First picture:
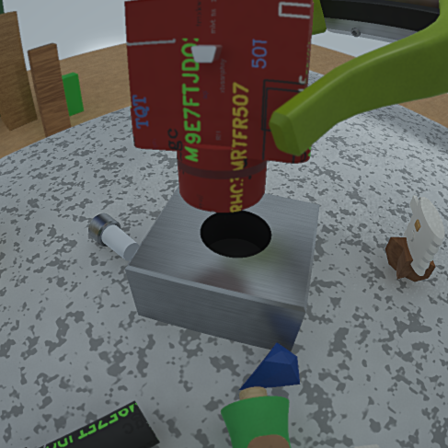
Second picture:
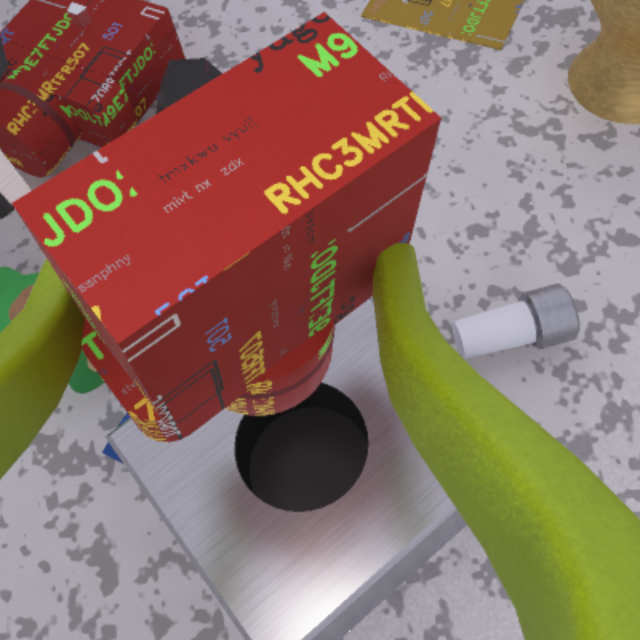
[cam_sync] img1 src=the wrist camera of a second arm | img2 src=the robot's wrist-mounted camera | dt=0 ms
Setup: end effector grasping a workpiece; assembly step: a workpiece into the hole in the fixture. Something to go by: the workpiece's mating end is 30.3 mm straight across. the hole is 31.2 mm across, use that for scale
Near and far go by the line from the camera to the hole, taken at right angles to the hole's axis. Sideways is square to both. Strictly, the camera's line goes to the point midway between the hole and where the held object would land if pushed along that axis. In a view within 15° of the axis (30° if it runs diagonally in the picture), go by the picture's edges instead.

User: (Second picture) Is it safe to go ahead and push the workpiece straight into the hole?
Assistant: Not yet. Swing the workpiece's upper end 5 degrees left and 6 degrees to the far side, pivoting on its tip. Shift the workpiece 12.6 mm to the near side. Then guide it straight in.
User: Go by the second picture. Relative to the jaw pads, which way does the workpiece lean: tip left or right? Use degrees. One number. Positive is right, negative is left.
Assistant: 0
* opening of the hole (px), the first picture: [235, 231]
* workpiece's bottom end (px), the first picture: [222, 191]
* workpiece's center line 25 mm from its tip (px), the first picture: [222, 123]
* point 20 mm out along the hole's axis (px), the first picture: [238, 194]
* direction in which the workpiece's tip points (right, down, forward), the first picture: [-0.02, 0.79, 0.61]
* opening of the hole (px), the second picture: [300, 443]
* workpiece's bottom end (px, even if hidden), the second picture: [259, 346]
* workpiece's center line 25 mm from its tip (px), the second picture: [251, 294]
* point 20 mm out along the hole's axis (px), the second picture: [288, 413]
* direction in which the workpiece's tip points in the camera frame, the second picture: [0.00, 0.43, 0.90]
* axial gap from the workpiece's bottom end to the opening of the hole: 29.0 mm
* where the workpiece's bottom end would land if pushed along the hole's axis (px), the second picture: [280, 396]
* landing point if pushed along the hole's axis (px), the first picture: [220, 249]
